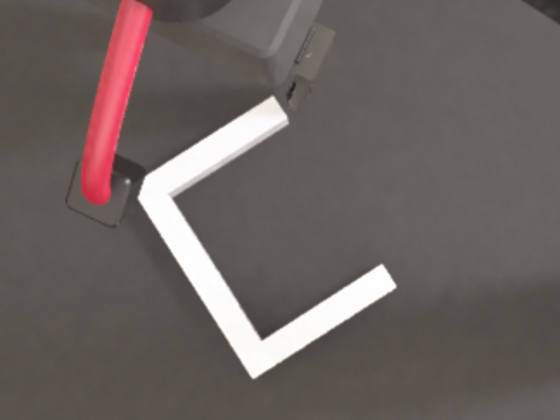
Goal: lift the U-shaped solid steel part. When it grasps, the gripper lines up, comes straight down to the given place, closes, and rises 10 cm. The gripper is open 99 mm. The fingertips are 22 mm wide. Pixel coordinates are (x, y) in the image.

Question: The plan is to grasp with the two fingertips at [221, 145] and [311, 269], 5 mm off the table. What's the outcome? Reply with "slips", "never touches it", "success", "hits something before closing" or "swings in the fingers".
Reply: hits something before closing
